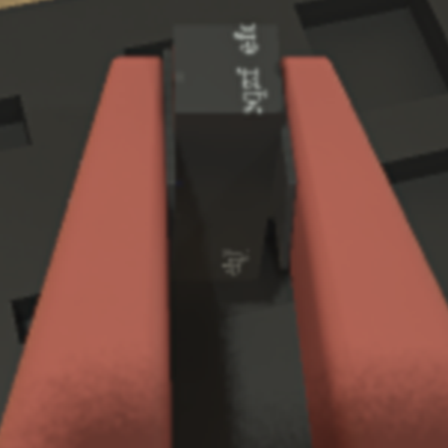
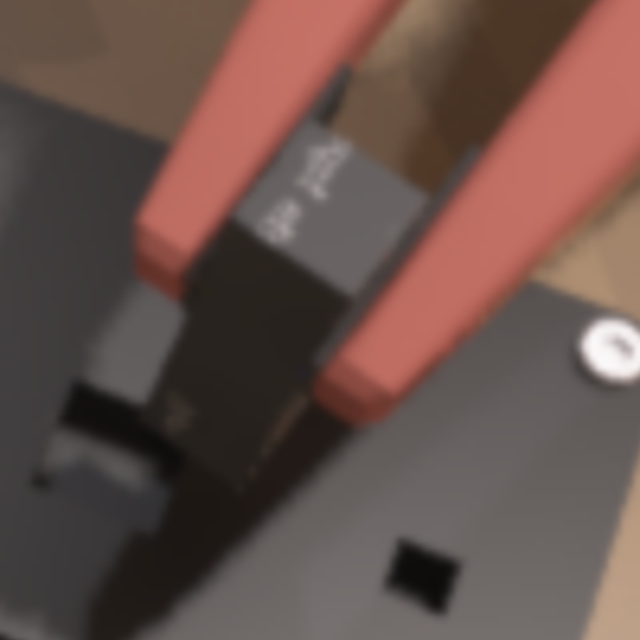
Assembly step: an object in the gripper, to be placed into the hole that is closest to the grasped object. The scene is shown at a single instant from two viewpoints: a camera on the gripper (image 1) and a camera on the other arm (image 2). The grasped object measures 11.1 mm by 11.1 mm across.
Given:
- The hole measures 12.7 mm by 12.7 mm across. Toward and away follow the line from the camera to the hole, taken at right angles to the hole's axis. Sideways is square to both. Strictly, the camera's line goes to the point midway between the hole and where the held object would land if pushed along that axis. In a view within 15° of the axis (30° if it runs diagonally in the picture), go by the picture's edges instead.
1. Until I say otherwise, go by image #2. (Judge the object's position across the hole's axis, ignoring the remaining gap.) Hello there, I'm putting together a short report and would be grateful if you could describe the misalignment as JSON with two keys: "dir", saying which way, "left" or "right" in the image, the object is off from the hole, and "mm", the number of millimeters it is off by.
{"dir": "right", "mm": 7.3}
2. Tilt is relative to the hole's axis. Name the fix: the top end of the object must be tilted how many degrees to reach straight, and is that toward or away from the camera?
1.9 degrees away from the camera
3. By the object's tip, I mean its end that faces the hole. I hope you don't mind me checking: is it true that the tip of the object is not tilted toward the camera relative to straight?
Yes
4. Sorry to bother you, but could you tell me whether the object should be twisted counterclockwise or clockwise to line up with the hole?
Counterclockwise
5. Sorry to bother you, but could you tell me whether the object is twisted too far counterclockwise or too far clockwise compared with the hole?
Clockwise
